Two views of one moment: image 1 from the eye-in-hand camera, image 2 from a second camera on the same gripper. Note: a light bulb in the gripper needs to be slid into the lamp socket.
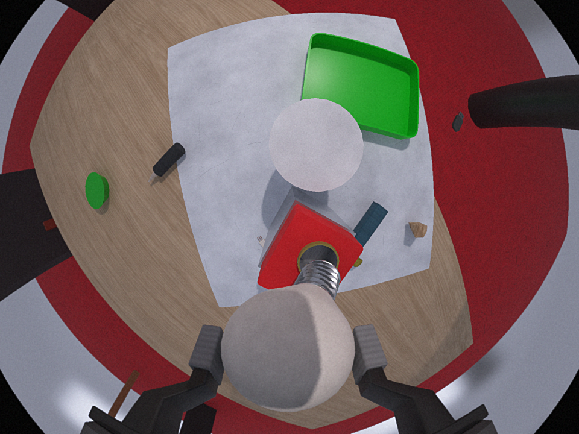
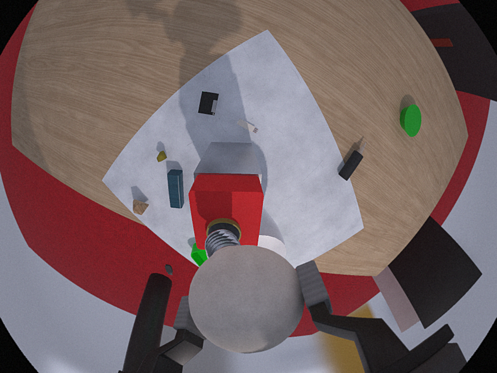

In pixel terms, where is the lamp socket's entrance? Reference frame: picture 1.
(318, 263)
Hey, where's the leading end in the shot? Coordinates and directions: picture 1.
(321, 275)
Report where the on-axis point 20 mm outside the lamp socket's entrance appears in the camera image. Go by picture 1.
(323, 277)
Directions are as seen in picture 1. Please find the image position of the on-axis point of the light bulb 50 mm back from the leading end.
(295, 334)
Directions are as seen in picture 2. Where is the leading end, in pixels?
(220, 243)
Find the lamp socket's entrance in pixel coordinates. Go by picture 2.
(223, 234)
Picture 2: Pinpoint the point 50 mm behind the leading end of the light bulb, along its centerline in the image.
(240, 287)
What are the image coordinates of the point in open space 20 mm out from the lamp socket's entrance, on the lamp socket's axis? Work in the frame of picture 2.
(222, 253)
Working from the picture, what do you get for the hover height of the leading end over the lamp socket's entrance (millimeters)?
12.1 mm
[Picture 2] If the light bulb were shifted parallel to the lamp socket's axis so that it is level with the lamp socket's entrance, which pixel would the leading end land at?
(221, 232)
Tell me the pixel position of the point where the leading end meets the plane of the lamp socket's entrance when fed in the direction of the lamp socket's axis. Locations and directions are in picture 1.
(318, 266)
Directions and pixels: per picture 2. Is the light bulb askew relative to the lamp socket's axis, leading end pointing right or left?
Left
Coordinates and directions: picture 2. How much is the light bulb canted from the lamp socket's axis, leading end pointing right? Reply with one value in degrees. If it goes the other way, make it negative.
-14.4
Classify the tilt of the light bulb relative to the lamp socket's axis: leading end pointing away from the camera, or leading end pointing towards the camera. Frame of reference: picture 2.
Away
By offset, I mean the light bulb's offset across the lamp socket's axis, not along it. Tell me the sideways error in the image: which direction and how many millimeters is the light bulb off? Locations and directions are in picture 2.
Left, 1.9 mm
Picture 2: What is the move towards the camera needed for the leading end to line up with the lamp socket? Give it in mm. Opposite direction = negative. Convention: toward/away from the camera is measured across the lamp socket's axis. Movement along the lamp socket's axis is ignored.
-2.5
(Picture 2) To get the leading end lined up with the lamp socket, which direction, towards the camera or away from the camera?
Away
